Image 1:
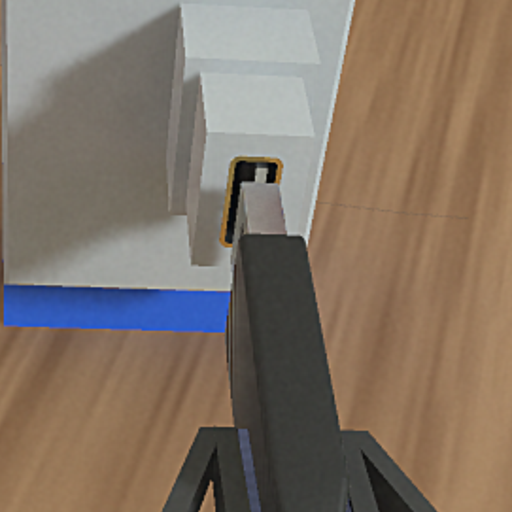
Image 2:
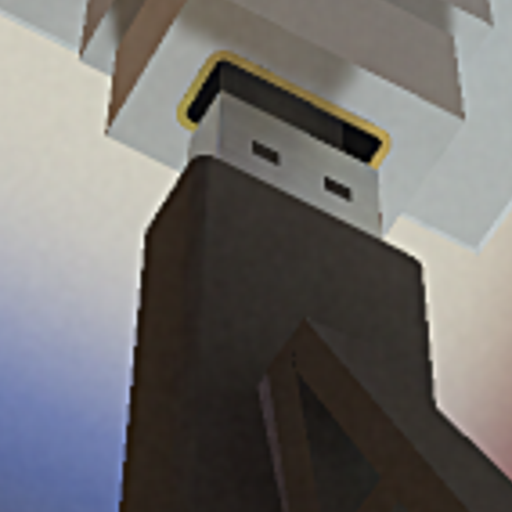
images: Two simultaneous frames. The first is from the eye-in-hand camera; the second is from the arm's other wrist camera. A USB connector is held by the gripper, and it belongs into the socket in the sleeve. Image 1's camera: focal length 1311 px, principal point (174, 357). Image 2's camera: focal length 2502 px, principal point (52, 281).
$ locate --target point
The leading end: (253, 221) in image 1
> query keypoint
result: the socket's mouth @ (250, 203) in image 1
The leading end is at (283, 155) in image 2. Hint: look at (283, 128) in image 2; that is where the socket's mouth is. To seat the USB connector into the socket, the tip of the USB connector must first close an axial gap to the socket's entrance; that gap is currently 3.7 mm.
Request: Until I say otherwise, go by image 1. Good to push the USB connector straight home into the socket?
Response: Yes. It's lined up and straight, so push it straight in.
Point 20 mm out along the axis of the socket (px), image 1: (266, 312)
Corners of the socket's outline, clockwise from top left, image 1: (235, 160), (278, 162), (264, 244), (224, 243)
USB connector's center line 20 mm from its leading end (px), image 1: (270, 334)
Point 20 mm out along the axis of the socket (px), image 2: (283, 283)
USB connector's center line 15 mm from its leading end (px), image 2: (283, 273)
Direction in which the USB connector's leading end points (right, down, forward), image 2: [0.08, -0.52, 0.85]
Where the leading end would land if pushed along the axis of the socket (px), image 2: (283, 129)
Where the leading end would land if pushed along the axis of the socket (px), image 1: (251, 203)
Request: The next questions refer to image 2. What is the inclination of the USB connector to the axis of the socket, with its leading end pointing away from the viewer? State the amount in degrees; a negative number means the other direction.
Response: 0
